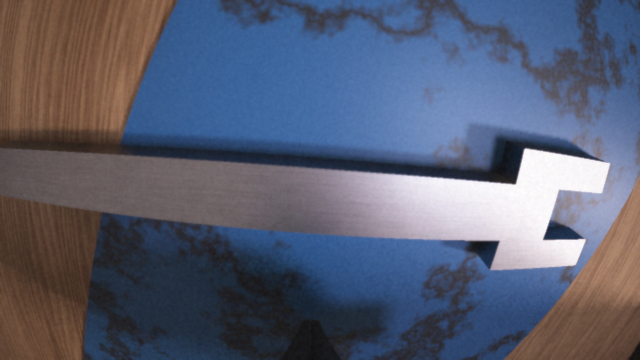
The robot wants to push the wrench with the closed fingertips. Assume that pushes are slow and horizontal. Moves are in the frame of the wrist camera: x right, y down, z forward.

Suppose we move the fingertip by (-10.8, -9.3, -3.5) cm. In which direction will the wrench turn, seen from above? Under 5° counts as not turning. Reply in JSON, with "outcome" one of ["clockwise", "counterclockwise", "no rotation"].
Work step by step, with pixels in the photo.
The push goes from (310, 325) to (48, 111).
In the photo, it goes mostly left.
The center of mass is at (316, 195).
The push's line passes below the center of mass.
Pushing left, below the center of mass, turns it clockwise.
Answer: {"outcome": "clockwise"}
